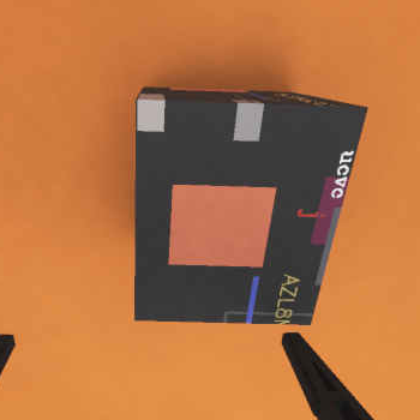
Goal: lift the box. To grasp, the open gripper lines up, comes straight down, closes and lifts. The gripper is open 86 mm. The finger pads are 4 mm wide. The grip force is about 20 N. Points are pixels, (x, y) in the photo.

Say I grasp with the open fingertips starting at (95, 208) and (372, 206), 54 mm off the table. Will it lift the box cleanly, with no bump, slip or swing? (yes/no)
yes
